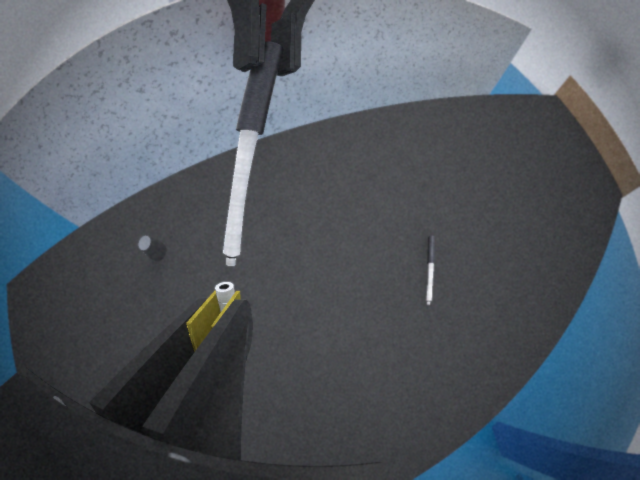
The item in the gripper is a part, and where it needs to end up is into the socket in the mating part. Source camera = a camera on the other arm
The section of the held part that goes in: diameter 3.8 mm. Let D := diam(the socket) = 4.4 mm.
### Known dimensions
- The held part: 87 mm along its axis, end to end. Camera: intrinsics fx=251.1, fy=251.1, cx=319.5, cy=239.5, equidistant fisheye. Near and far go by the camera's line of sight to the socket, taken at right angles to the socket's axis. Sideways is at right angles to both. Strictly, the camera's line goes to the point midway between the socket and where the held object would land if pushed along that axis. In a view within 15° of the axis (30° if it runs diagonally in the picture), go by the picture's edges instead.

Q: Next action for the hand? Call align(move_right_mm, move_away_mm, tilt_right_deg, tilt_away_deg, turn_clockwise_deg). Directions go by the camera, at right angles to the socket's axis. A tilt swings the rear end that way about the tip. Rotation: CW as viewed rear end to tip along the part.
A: align(-4.2, 3.3, -13, -4, 0)
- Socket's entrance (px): (224, 286)
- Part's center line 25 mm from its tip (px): (237, 200)
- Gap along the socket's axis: 11.2 mm
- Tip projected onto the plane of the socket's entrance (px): (234, 288)
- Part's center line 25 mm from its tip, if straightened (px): (222, 201)
